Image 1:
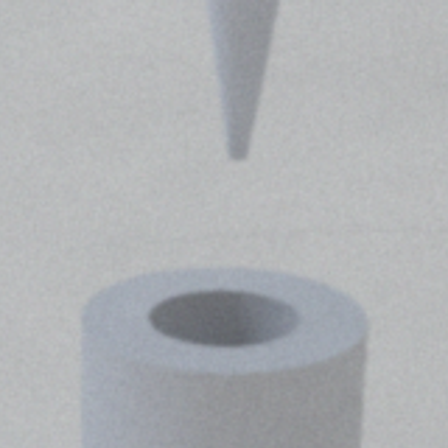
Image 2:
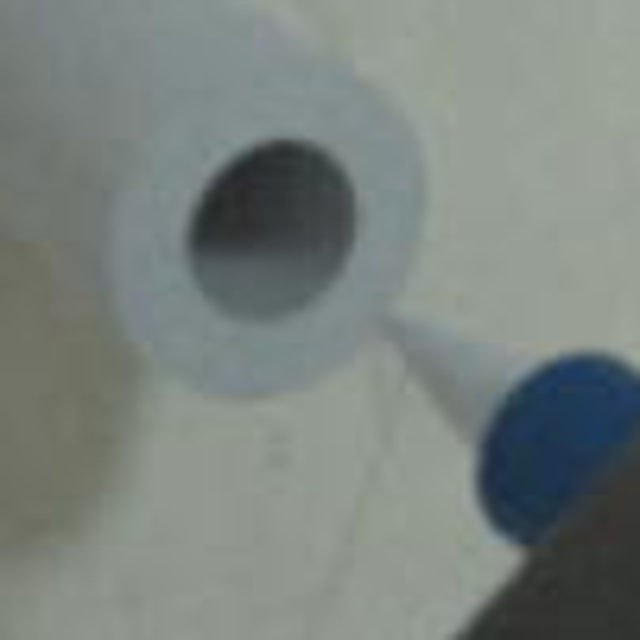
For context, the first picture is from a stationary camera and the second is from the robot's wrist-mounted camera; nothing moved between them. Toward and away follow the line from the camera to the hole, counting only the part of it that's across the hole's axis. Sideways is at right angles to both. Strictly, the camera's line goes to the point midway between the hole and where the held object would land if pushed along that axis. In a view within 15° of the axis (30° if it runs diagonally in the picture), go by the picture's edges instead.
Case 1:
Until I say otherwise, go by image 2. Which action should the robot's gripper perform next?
It's lined up and straight, so guide it straight in.
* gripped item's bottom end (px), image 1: (237, 158)
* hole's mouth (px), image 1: (224, 318)
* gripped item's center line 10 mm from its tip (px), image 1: (241, 35)
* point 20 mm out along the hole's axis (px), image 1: (231, 80)
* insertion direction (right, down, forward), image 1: [0.00, 0.86, 0.50]
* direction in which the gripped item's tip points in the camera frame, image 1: [0.00, 0.86, 0.51]
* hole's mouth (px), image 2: (274, 233)
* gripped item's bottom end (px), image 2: (383, 317)
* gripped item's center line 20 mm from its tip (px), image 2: (571, 455)
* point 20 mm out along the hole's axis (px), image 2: (429, 348)
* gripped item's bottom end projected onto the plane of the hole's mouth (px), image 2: (284, 243)
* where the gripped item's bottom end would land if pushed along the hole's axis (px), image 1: (232, 314)
